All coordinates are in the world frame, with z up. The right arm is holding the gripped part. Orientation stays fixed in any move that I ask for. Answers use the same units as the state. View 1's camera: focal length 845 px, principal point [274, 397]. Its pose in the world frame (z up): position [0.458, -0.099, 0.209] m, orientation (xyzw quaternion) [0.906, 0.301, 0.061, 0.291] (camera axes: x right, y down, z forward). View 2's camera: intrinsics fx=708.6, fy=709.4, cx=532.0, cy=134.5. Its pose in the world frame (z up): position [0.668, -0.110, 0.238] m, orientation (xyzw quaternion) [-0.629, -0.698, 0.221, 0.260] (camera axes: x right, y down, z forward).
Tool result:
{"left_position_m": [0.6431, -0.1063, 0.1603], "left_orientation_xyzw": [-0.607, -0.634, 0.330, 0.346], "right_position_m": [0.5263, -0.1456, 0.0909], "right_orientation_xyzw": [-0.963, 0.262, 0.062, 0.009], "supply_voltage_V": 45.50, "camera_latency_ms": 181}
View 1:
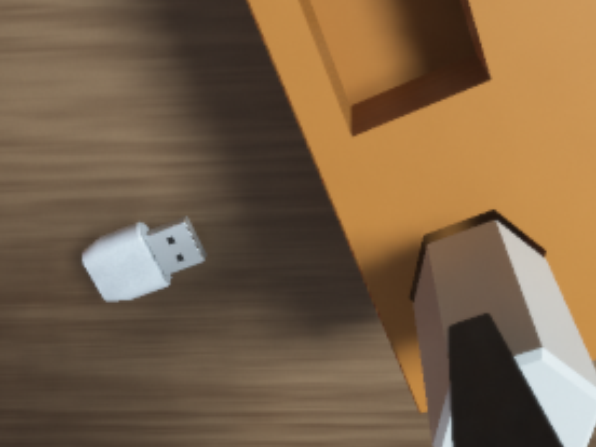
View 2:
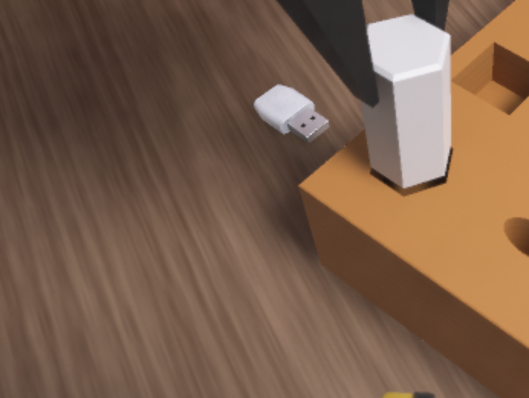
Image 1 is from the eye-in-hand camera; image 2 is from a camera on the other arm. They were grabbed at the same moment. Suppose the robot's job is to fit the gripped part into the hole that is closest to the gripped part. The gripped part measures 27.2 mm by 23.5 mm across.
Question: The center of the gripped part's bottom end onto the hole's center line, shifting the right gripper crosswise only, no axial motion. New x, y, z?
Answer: [0.5263, -0.1456, 0.0909]
